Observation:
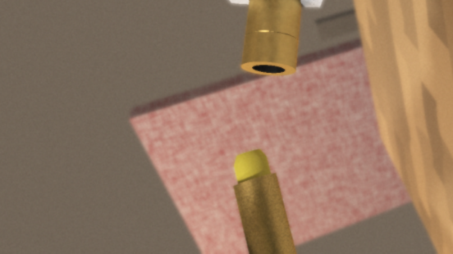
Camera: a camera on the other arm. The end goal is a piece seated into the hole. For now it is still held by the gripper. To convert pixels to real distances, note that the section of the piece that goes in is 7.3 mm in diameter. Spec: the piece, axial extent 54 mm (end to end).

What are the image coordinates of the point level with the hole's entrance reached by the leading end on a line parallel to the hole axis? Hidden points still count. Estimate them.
(257, 70)
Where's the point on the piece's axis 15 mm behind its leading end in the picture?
(265, 220)
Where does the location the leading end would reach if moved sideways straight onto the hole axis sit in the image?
(259, 152)
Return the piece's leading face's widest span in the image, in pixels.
25
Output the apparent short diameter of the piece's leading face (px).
2
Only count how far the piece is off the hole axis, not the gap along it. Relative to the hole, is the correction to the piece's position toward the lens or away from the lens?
Toward the lens
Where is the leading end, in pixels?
(248, 152)
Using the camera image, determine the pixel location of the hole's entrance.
(268, 69)
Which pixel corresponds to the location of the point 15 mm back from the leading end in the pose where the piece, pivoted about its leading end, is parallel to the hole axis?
(240, 224)
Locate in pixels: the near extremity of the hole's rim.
(269, 65)
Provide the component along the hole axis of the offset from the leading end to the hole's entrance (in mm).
19
